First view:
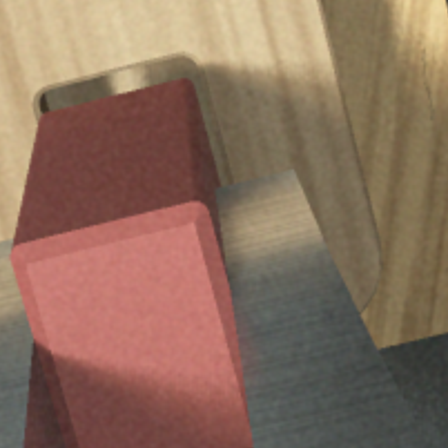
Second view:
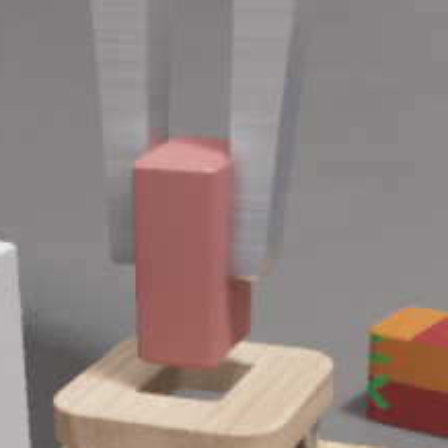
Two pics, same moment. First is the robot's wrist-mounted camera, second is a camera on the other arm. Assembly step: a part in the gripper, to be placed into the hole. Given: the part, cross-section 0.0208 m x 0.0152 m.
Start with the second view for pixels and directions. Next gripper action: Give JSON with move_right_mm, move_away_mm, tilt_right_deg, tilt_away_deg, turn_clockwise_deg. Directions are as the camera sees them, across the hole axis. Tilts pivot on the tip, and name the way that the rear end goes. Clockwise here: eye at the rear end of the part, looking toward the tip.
{"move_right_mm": 0.1, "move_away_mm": 0.2, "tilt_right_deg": 0, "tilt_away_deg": 0, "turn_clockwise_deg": 0}
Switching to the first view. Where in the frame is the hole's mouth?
(142, 176)
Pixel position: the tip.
(141, 192)
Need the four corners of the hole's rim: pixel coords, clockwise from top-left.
(34, 94), (193, 54), (248, 257), (92, 295)
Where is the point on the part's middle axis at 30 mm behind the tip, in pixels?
(141, 321)
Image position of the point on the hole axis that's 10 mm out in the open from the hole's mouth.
(142, 211)
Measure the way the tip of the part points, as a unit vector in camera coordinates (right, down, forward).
[0.03, -0.20, 0.98]
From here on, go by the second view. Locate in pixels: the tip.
(195, 349)
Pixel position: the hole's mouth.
(196, 376)
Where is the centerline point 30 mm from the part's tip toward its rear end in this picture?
(193, 185)
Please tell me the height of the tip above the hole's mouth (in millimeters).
5.2 mm
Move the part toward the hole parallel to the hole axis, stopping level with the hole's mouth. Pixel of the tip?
(195, 376)
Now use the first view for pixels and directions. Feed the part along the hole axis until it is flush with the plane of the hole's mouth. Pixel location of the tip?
(141, 175)
